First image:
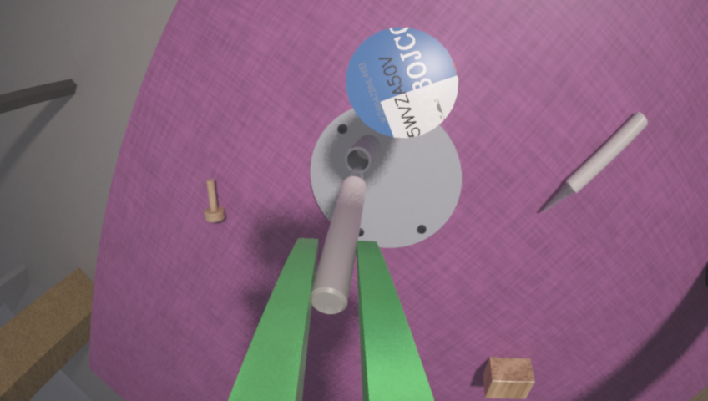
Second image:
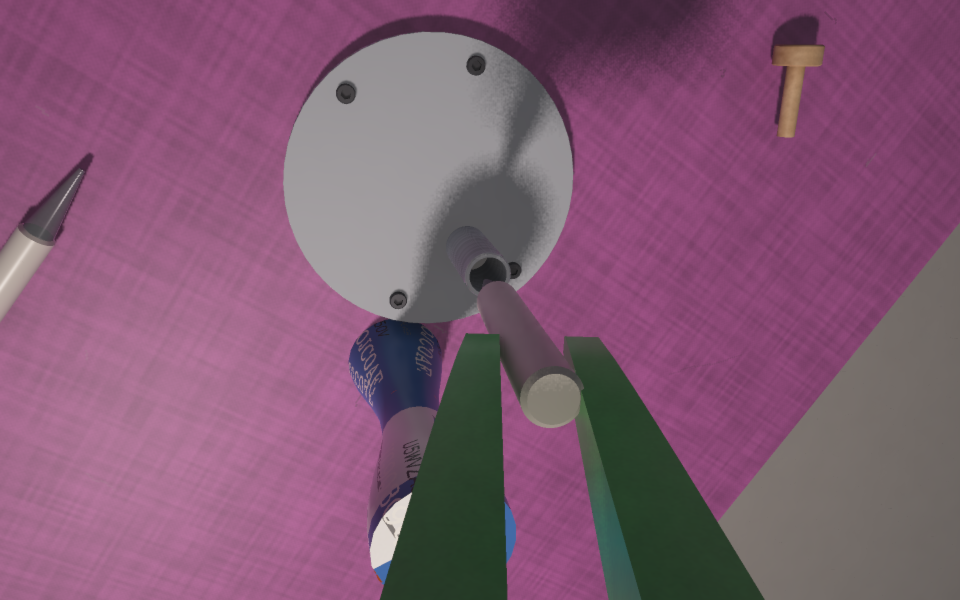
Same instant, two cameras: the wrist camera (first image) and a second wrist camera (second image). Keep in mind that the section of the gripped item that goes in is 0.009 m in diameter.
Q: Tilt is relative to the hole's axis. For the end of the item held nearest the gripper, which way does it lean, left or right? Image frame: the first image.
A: right
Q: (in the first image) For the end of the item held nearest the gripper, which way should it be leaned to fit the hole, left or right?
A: left
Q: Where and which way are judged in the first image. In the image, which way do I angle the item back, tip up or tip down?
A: Tip down
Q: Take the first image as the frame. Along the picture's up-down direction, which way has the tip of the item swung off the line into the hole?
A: Upward
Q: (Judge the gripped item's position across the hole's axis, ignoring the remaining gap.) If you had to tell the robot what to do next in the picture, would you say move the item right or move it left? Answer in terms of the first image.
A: I'd say move it left.
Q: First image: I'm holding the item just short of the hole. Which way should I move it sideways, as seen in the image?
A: Left.
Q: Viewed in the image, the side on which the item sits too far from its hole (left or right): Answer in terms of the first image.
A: Right
